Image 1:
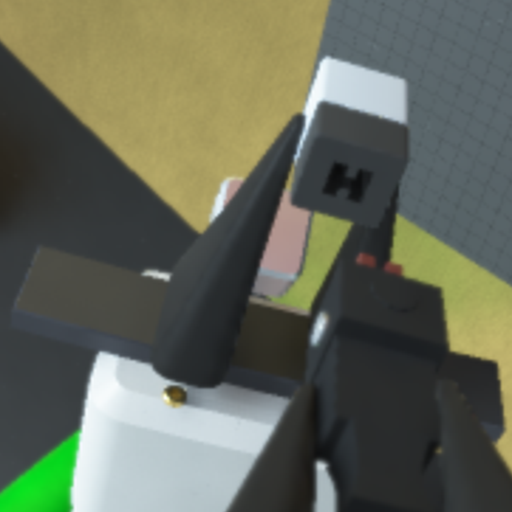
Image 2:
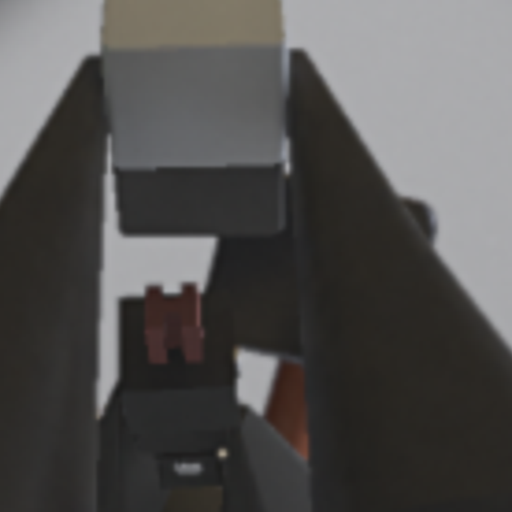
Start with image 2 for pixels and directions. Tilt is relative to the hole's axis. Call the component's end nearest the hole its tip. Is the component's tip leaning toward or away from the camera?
It's leaning toward the camera.

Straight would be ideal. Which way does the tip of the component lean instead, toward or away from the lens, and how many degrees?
Toward the lens, 9°

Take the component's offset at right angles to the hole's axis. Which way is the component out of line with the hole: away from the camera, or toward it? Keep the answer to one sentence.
It is out of line away from the camera.

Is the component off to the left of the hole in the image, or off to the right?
It's off to the left.

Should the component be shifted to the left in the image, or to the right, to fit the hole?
It should be shifted to the right.
